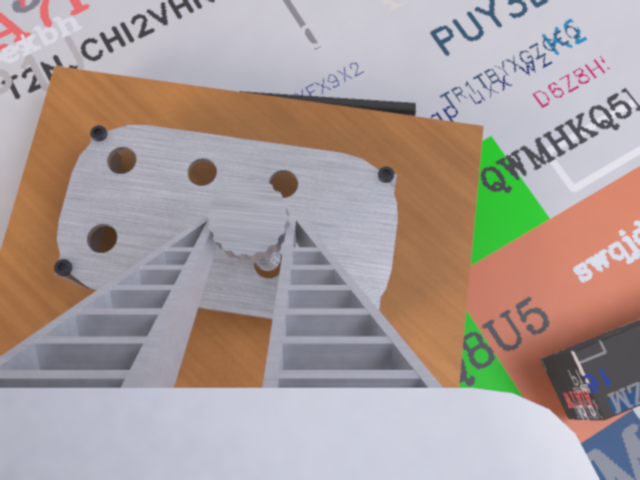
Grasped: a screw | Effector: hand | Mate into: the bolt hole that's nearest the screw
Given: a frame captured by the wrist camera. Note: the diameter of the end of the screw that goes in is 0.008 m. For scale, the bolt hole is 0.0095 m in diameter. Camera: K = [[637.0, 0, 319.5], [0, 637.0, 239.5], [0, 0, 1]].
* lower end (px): (267, 258)
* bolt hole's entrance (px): (269, 263)
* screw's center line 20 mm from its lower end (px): (259, 240)
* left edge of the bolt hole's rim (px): (253, 263)
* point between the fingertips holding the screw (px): (253, 227)
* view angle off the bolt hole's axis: 14°
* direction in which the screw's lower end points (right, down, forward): [0.04, 0.26, 0.96]
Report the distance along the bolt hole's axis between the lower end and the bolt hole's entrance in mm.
Unclear from nearly end-on: about 0 to 20 mm. A side view would help.
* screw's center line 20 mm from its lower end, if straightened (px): (262, 240)
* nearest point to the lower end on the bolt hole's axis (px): (267, 259)
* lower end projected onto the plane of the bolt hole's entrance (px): (269, 262)
